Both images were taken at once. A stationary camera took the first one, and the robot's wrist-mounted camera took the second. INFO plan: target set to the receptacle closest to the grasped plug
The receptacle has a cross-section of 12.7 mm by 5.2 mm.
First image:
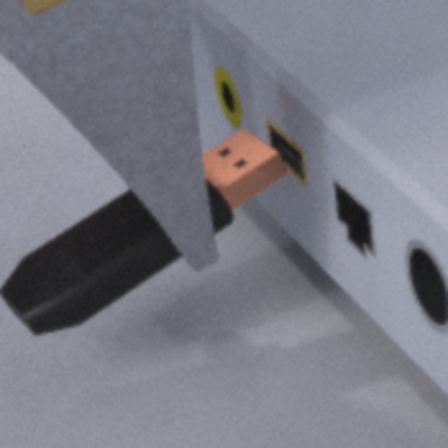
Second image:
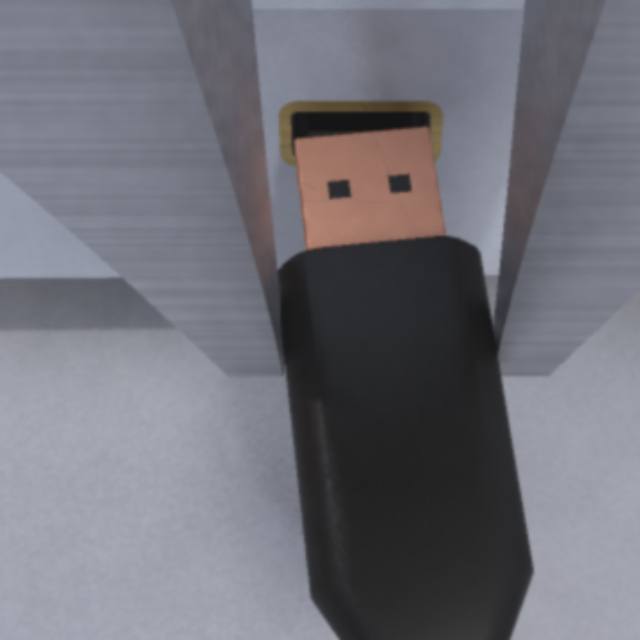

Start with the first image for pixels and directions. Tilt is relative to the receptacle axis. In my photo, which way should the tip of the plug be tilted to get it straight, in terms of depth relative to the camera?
Away from the camera
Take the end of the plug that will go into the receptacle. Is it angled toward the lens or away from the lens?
Toward the lens
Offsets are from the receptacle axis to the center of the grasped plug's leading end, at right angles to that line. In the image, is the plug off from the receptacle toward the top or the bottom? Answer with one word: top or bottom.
top
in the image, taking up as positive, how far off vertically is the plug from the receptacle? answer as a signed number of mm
+1 mm
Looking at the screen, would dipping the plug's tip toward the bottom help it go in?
Yes
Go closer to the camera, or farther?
Farther.
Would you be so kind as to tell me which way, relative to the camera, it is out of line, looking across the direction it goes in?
Toward the camera
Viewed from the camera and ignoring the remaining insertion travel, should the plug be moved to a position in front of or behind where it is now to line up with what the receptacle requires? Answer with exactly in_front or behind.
behind
